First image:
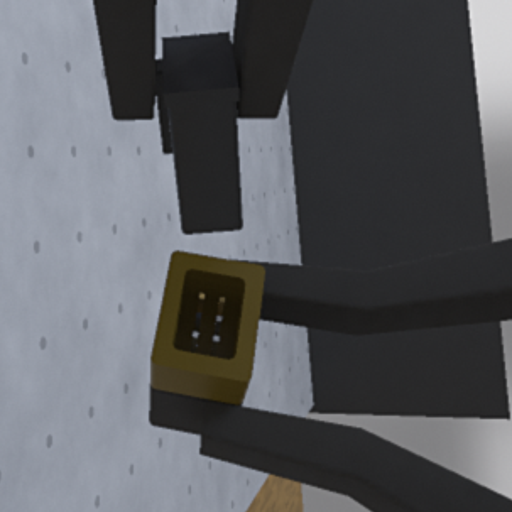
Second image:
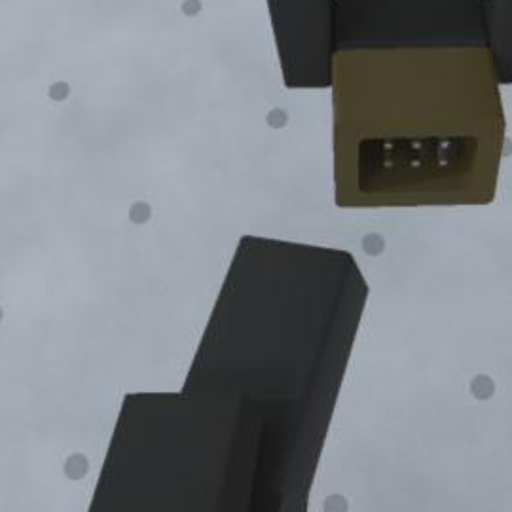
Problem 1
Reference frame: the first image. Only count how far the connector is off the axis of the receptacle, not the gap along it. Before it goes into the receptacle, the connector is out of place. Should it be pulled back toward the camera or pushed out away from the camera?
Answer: Pulled back
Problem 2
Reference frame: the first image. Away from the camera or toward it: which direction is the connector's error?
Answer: Away from the camera.
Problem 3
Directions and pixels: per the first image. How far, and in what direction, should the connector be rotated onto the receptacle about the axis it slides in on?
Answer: 12 degrees clockwise
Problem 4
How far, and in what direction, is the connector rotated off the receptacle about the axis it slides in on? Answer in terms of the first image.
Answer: 12 degrees counterclockwise
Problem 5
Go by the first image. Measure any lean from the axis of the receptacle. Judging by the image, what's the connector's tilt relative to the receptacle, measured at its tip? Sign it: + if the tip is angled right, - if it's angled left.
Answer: 10°
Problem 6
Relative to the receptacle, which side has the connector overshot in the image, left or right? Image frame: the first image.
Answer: Left
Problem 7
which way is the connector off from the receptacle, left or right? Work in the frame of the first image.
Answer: left
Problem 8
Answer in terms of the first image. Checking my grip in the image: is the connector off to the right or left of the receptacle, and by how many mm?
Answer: Left, 2.3 mm
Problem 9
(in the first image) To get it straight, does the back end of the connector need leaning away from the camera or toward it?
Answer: Toward the camera
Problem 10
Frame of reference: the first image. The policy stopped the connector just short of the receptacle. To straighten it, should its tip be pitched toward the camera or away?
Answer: Its tip should be pitched away from the camera.
